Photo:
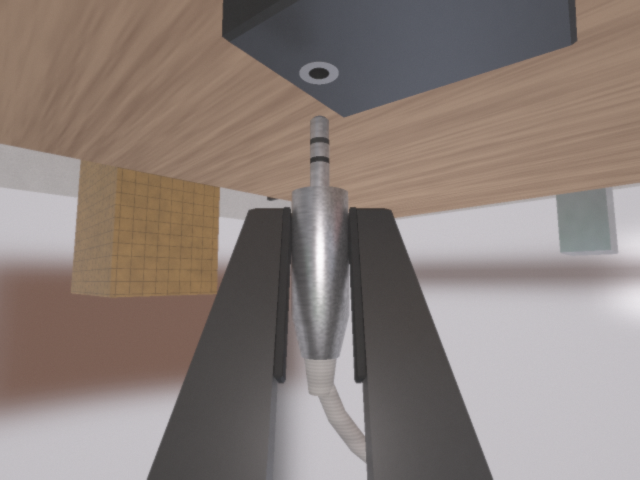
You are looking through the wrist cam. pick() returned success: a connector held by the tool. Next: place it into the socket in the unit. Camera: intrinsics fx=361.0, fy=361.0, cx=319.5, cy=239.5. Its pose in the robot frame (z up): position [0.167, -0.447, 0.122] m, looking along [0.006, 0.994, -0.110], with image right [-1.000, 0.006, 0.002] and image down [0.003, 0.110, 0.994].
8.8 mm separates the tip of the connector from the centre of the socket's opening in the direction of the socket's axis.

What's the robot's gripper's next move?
It's lined up and straight, so push it straight in.
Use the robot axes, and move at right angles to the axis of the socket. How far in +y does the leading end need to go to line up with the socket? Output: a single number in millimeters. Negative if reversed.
-0.1
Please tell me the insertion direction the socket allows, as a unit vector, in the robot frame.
[0.00, 0.00, -1.00]
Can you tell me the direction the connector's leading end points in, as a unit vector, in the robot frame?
[0.00, 0.00, -1.00]
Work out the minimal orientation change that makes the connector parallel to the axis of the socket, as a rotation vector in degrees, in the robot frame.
[0, 0, 0]
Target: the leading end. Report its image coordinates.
[319, 118]
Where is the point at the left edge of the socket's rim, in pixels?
[308, 73]
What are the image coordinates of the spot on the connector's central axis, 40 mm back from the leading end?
[320, 342]
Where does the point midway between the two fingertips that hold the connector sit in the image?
[320, 214]
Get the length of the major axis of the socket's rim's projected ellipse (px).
21 px
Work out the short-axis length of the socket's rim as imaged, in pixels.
12 px
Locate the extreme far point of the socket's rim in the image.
[319, 79]
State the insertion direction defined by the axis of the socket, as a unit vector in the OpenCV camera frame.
[0.00, -0.99, 0.11]
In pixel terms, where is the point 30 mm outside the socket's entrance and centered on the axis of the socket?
[319, 233]
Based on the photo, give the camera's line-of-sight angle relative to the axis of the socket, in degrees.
59°
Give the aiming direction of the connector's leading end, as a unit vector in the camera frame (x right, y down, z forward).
[0.00, -0.99, 0.11]
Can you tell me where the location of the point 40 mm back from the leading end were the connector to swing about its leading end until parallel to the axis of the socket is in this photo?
[319, 342]
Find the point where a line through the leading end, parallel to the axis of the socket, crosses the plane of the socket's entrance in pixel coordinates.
[319, 73]
